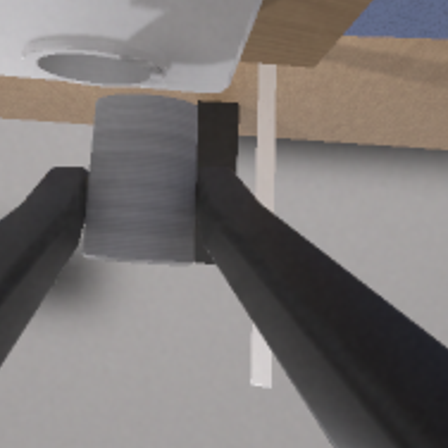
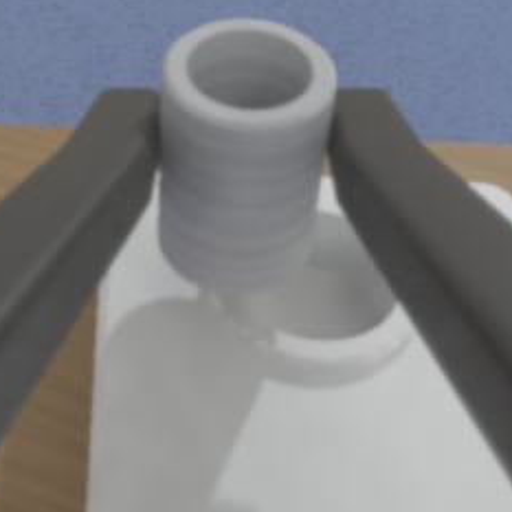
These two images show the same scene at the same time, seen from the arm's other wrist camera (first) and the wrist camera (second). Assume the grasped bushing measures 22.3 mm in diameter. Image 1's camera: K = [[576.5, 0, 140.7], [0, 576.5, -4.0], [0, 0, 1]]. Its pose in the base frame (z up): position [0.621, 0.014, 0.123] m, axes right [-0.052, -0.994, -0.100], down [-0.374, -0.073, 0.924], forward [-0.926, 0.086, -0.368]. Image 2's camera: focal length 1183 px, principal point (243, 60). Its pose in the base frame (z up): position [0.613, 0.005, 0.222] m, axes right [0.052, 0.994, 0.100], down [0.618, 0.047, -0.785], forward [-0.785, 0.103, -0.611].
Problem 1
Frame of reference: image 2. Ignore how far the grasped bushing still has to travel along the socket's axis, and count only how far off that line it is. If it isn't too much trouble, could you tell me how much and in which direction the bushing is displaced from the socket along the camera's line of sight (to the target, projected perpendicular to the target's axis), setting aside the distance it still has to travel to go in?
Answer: 2 mm toward the camera
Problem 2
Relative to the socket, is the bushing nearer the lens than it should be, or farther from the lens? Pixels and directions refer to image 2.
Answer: Nearer
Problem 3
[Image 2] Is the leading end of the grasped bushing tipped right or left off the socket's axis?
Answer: Right
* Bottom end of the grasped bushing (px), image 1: (146, 105)
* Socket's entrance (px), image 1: (93, 70)
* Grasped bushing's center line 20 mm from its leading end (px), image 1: (140, 202)
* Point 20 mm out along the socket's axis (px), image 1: (81, 162)
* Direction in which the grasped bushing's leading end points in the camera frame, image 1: [0.07, -0.92, 0.38]
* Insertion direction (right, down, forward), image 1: [0.10, -0.92, 0.37]
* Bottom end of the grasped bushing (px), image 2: (234, 234)
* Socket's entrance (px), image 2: (315, 271)
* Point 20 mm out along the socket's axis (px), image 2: (335, 173)
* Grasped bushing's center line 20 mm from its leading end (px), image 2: (244, 131)
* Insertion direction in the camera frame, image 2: [-0.10, 0.79, 0.61]
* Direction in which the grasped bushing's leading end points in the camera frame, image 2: [-0.07, 0.78, 0.62]
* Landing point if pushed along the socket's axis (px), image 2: (230, 266)
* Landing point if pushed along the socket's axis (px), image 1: (149, 75)
